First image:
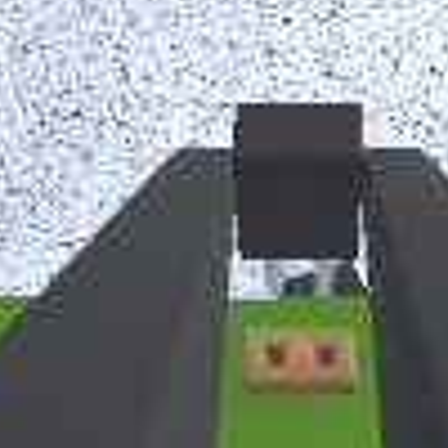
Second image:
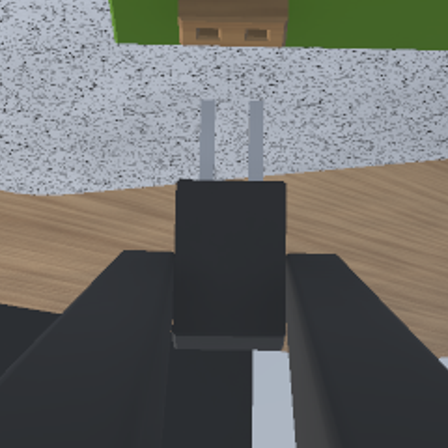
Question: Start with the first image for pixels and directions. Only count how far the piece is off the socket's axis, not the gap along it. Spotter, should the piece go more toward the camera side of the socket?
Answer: Yes
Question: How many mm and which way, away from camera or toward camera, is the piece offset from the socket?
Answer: 4 mm away from the camera.
